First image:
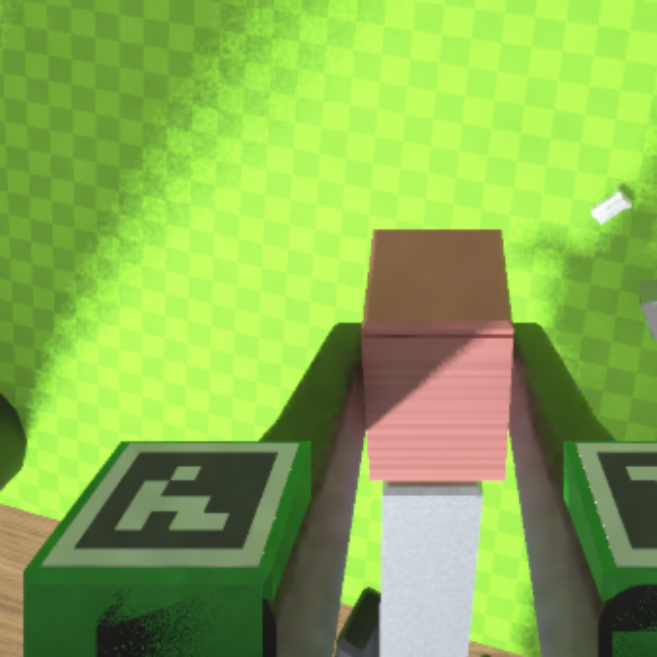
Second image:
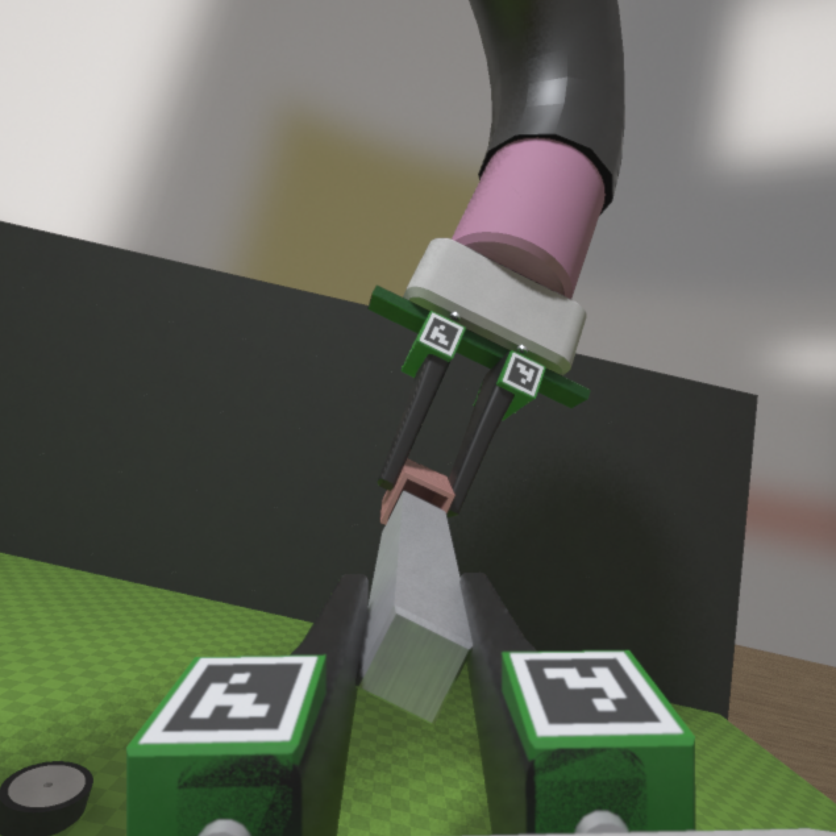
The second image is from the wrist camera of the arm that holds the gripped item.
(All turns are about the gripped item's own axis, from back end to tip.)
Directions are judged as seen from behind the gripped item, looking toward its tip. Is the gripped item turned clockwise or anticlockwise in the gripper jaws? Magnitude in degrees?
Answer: clockwise, 27°
